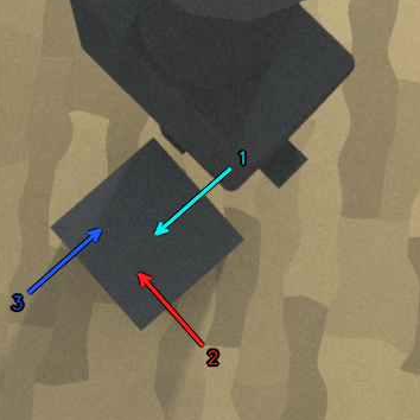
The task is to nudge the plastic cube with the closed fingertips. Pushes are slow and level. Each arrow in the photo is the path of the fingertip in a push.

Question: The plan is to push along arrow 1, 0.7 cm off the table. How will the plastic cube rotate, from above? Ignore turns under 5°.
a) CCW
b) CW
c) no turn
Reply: c
